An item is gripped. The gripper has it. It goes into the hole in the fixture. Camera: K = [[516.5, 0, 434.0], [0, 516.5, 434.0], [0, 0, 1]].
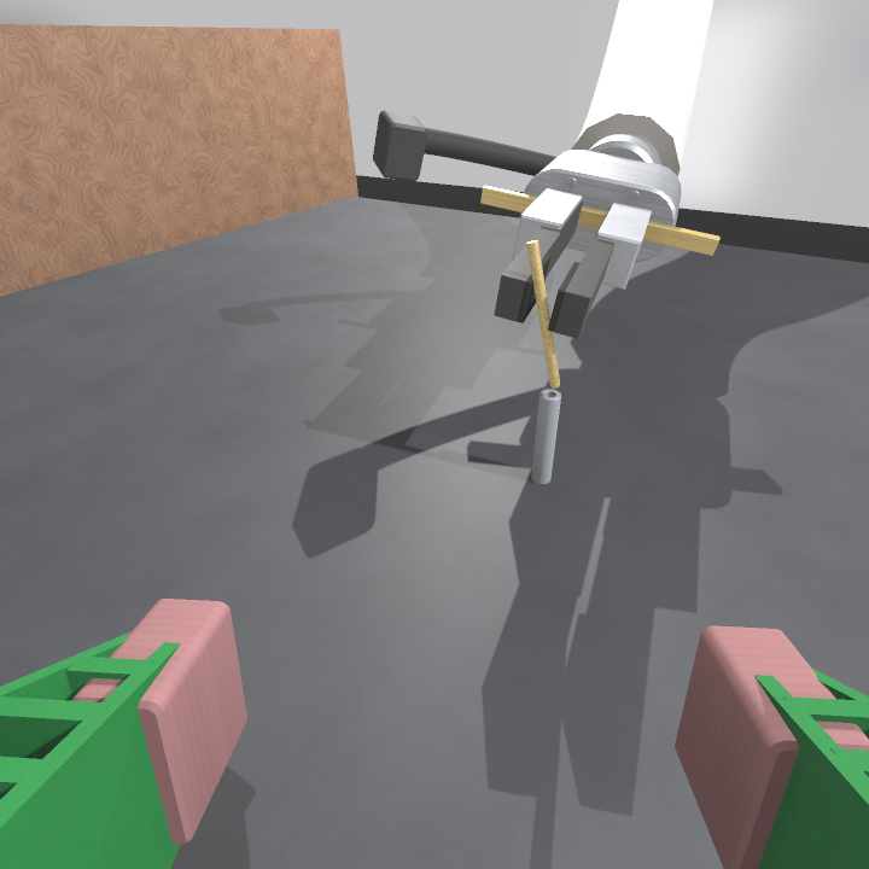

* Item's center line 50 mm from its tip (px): [536, 267]
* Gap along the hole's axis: 4.7 mm

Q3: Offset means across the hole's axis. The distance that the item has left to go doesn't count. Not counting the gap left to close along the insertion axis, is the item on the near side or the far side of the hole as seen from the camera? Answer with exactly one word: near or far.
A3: near
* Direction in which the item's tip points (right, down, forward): [0.25, 0.86, 0.45]
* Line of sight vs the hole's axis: 59°
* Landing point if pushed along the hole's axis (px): [554, 397]

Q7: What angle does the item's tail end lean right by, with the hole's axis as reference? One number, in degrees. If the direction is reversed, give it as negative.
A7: -14

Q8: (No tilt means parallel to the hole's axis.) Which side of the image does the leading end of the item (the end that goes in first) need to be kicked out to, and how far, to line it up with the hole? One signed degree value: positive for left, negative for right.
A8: 14°

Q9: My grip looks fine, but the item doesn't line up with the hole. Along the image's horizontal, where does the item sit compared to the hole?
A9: To the right of it.

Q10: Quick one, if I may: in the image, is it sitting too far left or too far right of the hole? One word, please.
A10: right

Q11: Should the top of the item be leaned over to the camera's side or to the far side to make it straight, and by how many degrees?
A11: To the camera's side, 5 degrees.

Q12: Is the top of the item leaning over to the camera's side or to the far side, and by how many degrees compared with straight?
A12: To the far side, 5 degrees.
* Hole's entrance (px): [550, 394]
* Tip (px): [555, 387]
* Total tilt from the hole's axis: 15°
